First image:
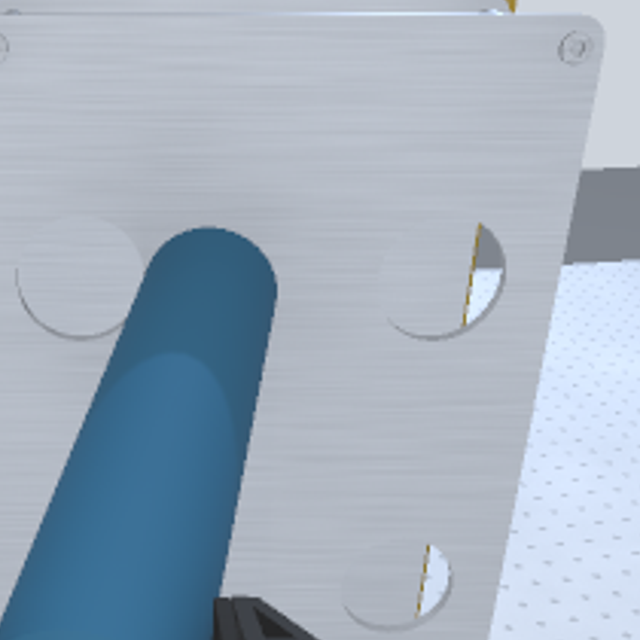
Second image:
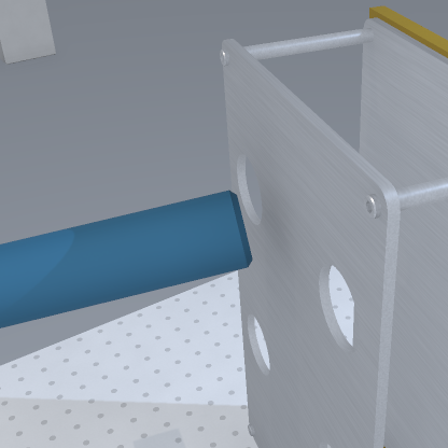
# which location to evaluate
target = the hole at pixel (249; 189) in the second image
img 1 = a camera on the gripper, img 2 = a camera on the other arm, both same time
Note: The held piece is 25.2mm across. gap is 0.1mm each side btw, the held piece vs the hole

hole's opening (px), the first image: [80, 280]
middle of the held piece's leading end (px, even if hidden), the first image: [211, 286]
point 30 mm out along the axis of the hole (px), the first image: [78, 329]
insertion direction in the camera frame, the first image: [0.00, -0.48, 0.88]
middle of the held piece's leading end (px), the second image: [244, 227]
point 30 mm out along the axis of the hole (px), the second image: [164, 208]
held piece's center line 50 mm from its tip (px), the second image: [88, 265]
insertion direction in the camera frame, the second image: [0.92, -0.22, 0.33]
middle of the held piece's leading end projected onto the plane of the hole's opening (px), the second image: [275, 220]
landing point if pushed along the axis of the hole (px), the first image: [207, 271]

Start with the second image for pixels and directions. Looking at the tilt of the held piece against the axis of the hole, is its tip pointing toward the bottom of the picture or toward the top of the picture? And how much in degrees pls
up, 1 deg

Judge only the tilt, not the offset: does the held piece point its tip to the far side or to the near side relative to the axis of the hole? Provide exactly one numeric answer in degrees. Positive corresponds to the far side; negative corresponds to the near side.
-14

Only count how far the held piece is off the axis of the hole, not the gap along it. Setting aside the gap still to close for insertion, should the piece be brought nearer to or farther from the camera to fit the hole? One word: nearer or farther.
farther

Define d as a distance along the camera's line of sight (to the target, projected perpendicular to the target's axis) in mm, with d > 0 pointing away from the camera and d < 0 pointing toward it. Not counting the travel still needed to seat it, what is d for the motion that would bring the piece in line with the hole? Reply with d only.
22.1
